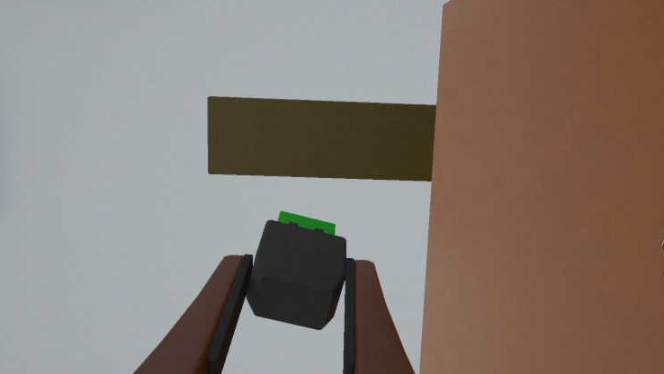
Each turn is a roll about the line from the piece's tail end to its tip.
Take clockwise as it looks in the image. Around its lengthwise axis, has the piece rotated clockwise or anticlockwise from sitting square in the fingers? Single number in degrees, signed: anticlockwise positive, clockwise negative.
-13
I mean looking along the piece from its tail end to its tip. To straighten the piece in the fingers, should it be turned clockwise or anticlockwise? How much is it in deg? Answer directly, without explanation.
anticlockwise, 13°
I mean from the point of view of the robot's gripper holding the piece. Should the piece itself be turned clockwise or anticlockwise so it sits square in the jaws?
anticlockwise
